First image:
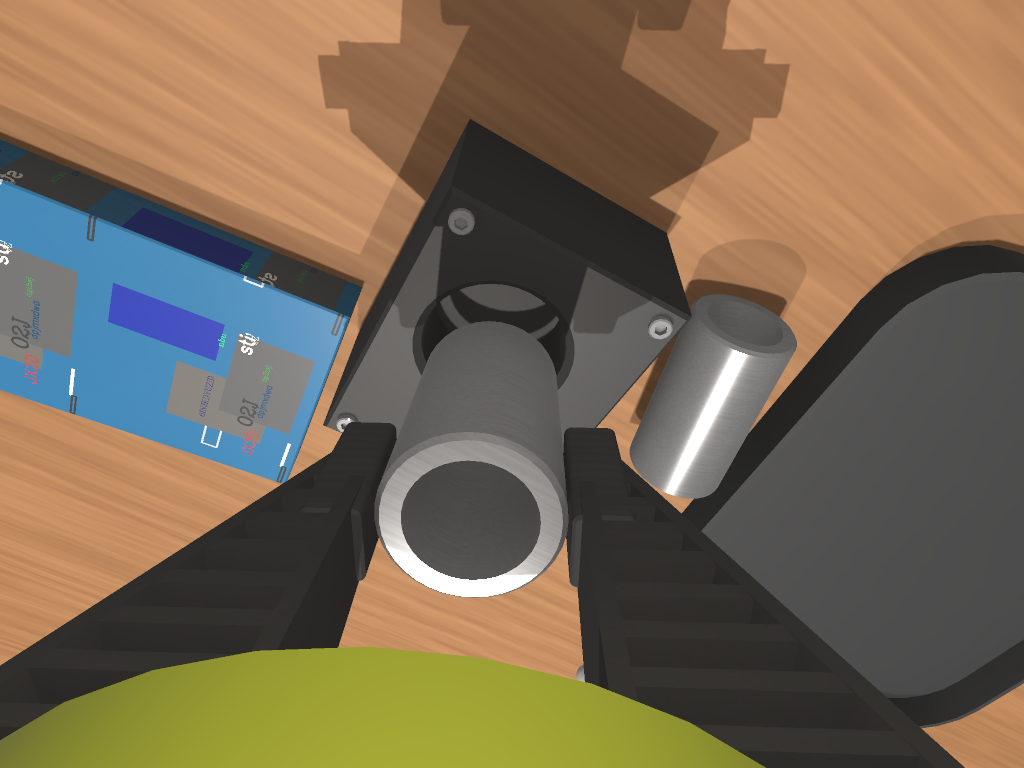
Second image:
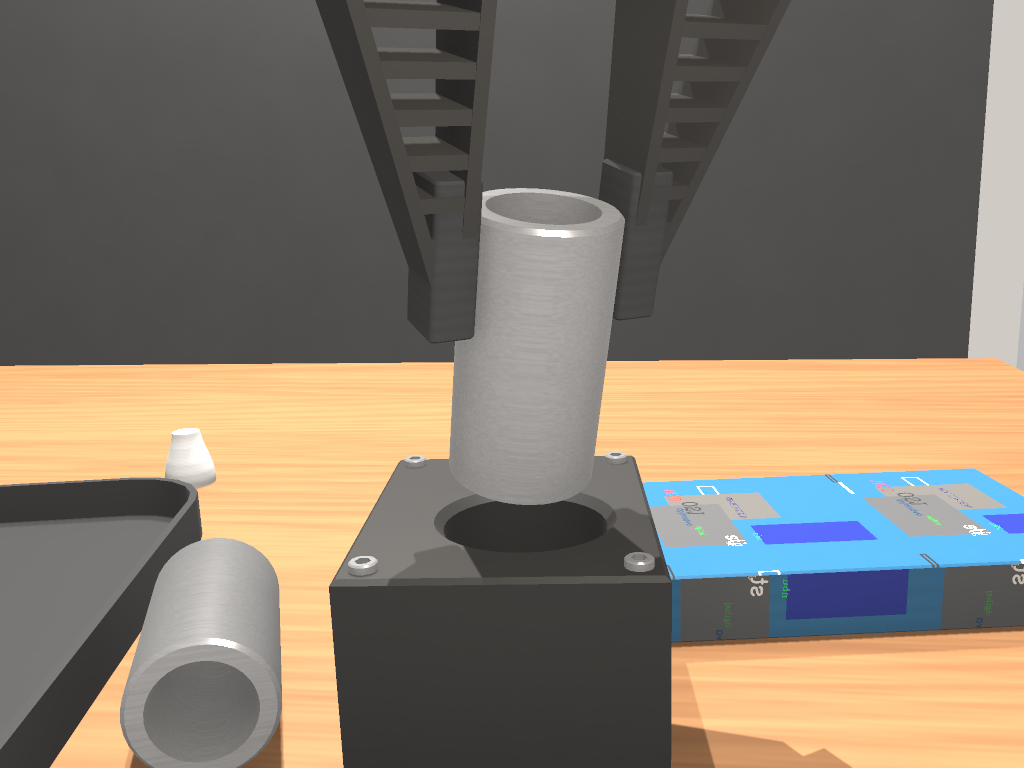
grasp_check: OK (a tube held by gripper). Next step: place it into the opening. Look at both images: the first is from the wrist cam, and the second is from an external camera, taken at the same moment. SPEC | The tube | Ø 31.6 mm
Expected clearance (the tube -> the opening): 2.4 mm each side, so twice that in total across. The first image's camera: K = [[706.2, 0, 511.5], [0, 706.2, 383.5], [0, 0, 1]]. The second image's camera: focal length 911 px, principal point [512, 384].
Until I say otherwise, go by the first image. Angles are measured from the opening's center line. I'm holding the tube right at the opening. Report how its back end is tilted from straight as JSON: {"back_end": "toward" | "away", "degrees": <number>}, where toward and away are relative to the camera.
{"back_end": "toward", "degrees": 15}
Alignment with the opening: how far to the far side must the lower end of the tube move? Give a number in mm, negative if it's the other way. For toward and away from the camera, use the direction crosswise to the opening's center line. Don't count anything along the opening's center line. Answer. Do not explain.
-1.4
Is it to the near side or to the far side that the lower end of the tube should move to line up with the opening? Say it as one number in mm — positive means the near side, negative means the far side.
1.4
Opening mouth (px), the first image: [493, 352]
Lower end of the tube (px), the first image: [490, 385]
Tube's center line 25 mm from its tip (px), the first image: [483, 432]
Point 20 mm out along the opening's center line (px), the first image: [487, 402]
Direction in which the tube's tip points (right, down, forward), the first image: [0.03, -0.38, 0.92]
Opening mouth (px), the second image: [525, 516]
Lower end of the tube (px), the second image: [520, 464]
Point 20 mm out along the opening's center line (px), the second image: [522, 429]
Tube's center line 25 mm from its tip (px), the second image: [529, 361]
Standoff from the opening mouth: 11.7 mm
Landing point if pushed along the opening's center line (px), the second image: [522, 515]
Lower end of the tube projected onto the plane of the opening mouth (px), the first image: [493, 356]
